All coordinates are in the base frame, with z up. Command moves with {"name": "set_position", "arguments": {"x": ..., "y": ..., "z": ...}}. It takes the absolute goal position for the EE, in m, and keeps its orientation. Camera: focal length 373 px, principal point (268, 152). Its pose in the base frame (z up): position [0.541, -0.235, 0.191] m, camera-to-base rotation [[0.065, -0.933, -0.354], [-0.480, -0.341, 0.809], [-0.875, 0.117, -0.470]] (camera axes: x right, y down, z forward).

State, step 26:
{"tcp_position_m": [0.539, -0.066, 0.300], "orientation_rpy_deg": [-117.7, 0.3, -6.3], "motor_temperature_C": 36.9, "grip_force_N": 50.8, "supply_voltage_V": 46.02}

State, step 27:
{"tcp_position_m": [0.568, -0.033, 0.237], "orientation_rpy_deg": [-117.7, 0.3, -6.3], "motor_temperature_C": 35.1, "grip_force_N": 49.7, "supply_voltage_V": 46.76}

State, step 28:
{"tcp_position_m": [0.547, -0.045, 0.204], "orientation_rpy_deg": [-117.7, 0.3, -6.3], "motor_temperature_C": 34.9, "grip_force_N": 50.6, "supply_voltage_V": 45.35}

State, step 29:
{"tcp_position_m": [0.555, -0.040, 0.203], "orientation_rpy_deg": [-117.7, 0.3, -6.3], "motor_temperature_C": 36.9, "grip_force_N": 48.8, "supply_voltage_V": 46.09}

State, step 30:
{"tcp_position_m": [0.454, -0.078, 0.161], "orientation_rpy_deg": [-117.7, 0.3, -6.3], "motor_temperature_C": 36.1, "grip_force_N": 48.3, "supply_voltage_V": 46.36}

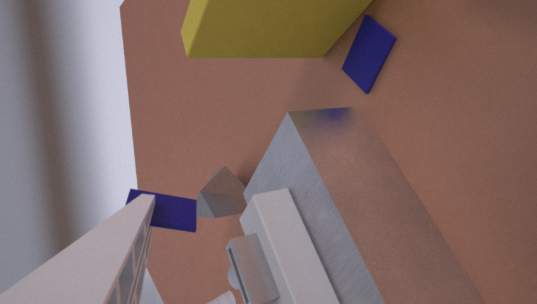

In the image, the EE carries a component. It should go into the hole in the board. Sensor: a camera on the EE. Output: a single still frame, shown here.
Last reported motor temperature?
36.1 C

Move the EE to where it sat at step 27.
{"name": "set_position", "arguments": {"x": 0.568, "y": -0.033, "z": 0.237}}

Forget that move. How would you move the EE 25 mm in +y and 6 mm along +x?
{"name": "set_position", "arguments": {"x": 0.460, "y": -0.053, "z": 0.161}}
